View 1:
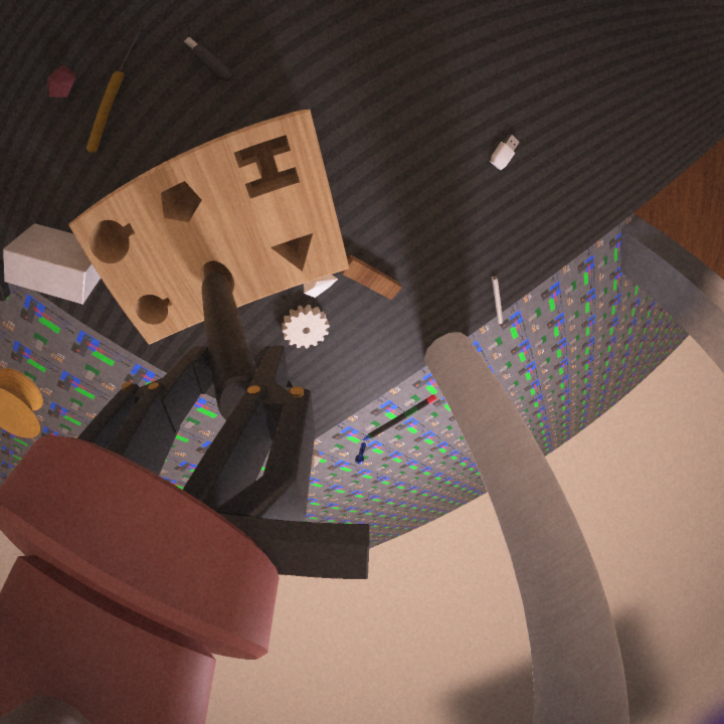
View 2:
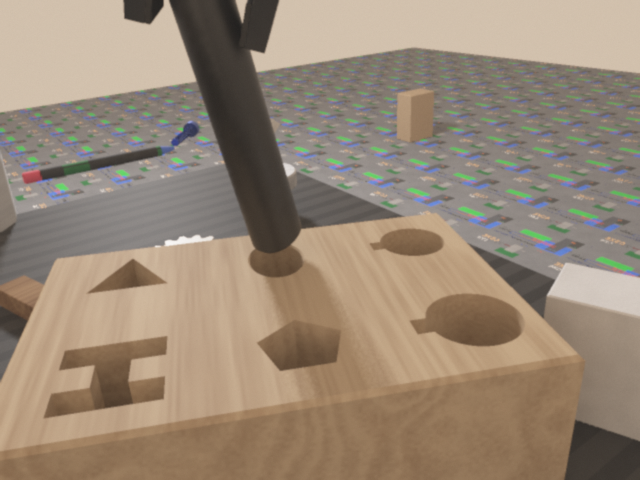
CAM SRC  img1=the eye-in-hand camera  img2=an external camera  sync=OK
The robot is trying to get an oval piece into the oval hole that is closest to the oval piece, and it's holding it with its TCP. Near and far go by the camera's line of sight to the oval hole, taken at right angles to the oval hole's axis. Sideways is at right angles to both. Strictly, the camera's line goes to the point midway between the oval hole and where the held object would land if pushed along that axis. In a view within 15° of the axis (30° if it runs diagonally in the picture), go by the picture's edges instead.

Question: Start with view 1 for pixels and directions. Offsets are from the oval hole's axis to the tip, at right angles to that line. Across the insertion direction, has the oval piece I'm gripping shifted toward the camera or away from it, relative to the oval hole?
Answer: It has shifted away from the camera.
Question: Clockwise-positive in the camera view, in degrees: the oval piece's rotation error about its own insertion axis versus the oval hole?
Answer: 13°
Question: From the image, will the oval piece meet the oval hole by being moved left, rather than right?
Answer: Yes
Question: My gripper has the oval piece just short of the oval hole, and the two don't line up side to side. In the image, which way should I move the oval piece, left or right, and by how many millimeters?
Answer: Left, 0.9 mm
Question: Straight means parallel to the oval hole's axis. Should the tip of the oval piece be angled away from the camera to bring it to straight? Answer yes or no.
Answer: no
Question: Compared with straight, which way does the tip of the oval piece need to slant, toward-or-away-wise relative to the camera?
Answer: Toward the camera
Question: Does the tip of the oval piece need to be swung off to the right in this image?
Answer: Yes.
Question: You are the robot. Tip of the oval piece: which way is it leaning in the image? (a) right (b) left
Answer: b
